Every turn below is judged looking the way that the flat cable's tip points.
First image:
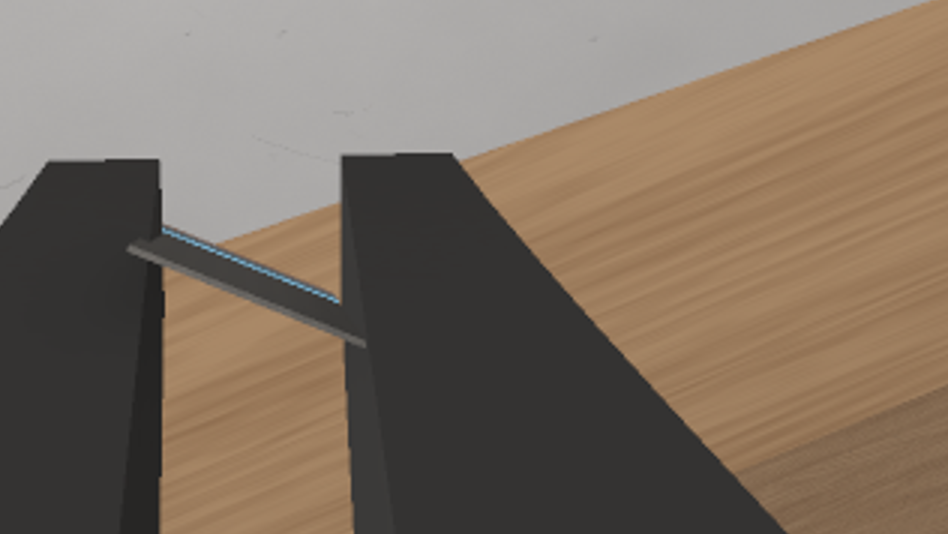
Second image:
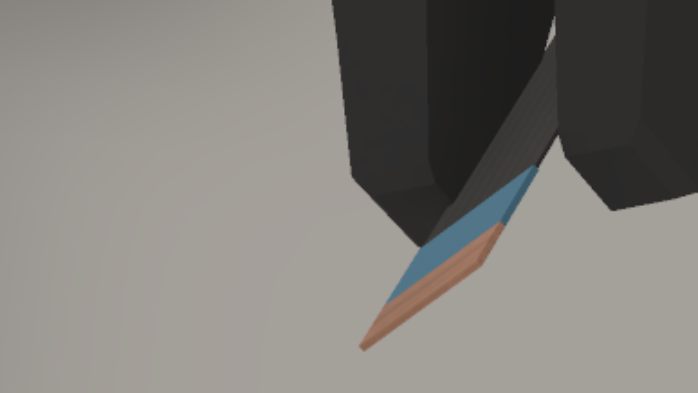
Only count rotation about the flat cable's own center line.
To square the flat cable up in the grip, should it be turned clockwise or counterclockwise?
Counterclockwise
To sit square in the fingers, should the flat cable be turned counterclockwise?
Yes
